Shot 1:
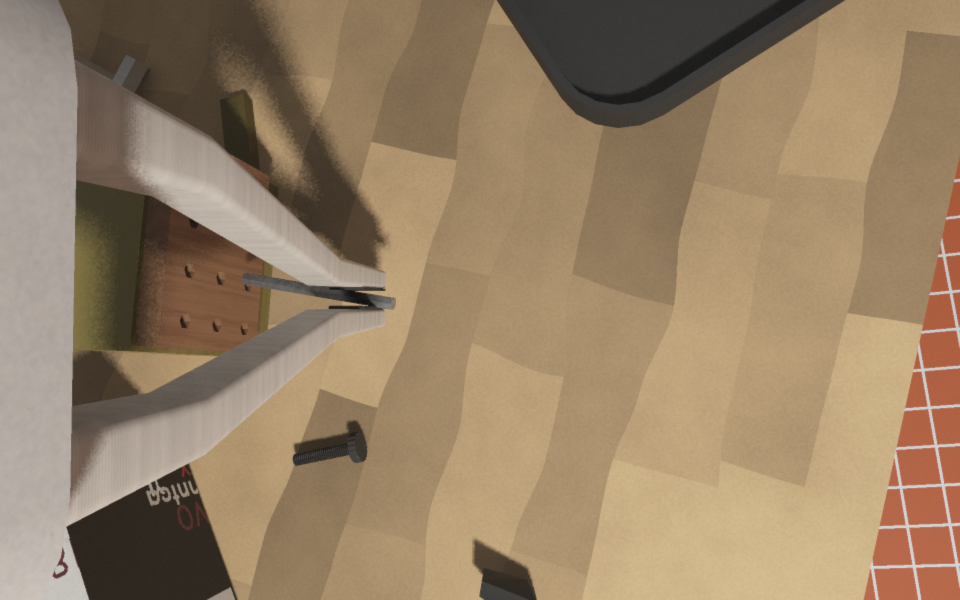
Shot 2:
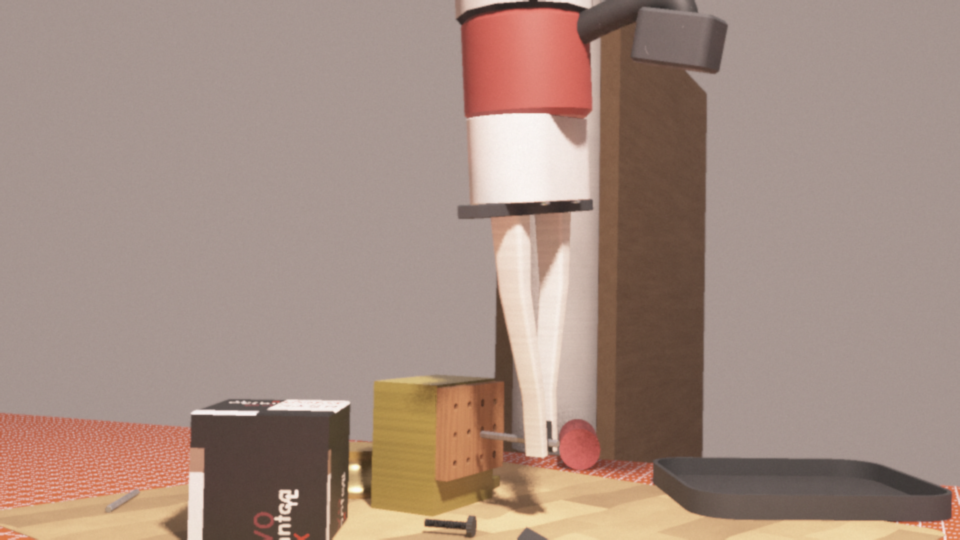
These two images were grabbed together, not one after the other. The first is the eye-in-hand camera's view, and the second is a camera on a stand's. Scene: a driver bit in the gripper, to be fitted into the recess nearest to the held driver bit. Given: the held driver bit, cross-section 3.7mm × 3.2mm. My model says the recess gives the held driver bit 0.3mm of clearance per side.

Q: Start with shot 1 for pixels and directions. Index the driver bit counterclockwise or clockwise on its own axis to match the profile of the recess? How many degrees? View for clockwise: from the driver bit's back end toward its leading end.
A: Can't tell exactly from this view: probably between 21° clockwise and 9° counterclockwise. A closer look or another angle would help.

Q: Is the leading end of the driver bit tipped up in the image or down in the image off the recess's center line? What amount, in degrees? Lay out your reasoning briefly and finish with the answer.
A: Leading end at [244, 278]
30 mm back along its center line: [340, 294]
If it were straight, that would be at [342, 279]
The difference has a component of 15.3 px down in the image
At about 3.64 px/mm, that's 15.3 / 3.64 = 4.2 mm
Its back end leans asin(4.2 / 30) = 8° that way, so its leading end points up in the image
Answer: up, 8°

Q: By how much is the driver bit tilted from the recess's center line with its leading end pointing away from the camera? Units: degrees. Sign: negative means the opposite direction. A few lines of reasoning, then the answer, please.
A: If it were straight, the driver bit would be seen about 58° from end-on
It's seen about 57° from end-on
Its back end leans 58 - 57 = 1° toward the camera, so its leading end points away from the camera
Answer: 1
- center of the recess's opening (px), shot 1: [220, 278]
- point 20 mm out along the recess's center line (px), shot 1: [284, 278]
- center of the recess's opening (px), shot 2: [469, 432]
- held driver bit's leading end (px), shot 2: [481, 434]
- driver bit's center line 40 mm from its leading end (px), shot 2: [547, 442]
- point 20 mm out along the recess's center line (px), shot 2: [503, 436]
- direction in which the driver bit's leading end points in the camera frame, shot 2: [-0.79, 0.00, 0.61]
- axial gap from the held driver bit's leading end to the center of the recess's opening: 7.4 mm
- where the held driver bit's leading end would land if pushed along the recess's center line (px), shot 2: [469, 433]
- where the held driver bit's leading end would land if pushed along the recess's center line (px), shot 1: [221, 278]
